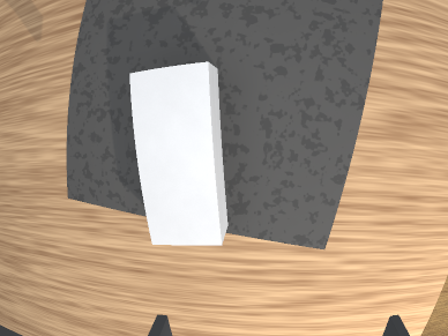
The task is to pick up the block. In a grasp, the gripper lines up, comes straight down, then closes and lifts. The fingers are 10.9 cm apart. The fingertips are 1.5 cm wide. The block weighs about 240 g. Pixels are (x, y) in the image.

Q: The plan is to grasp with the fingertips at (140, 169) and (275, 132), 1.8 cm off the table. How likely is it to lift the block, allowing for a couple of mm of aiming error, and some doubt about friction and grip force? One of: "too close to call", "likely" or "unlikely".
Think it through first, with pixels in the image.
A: Way in: clear.
The fingers overlap it by 1.8 cm from their tips.
Width at the pads: 5.8 cm
Once gripped, the pads press on it about 5° from head-on.
Weight: about 240 g
Center of mass: (181, 156), 0.1 cm horizontally from the middle of where it's gripped
The pads can hold that.
Answer: likely
